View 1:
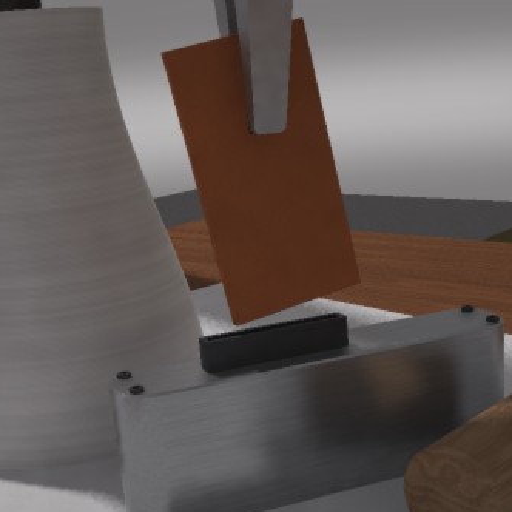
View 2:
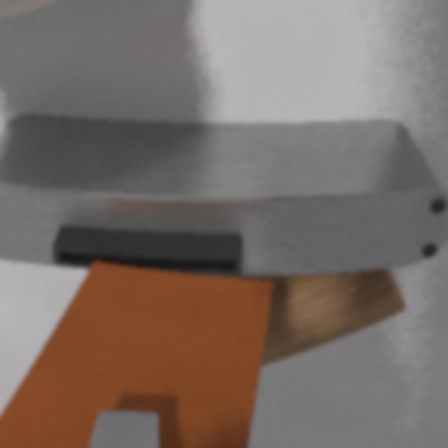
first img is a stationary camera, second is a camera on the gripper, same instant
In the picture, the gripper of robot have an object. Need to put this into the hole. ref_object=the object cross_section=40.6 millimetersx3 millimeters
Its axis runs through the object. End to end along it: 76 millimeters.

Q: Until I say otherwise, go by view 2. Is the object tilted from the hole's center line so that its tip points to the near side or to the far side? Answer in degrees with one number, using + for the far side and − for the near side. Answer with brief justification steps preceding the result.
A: Tip at (181, 278)
30 mm back along its center line: (150, 362)
If it were straight, that would be at (175, 370)
The difference has a component of 3.7 px to the near side
At about 3.24 px/mm, that's 3.7 / 3.24 = 1.1 mm
Its tail end leans asin(1.1 / 30) = 2° that way, so its tip points to the far side
Answer: 2
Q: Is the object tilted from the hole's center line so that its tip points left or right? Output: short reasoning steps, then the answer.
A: Tip at (181, 278)
30 mm back along its center line: (150, 362)
If it were straight, that would be at (175, 370)
The difference has a component of 25.1 px left
At about 5.38 px/mm, that's 25.1 / 5.38 = 4.7 mm
Its tail end leans asin(4.7 / 30) = 9° that way, so its tip points right
Answer: right
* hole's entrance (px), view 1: (274, 326)
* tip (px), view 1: (298, 303)
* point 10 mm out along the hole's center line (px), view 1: (271, 293)
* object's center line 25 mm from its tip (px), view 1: (278, 220)
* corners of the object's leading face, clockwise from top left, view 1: (233, 324), (356, 281), (361, 282), (237, 326)
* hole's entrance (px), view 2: (146, 263)
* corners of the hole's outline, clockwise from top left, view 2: (59, 251), (236, 259), (235, 270), (60, 262)
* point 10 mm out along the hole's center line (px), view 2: (142, 289)
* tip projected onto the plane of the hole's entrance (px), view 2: (182, 263)
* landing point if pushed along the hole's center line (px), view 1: (299, 321)
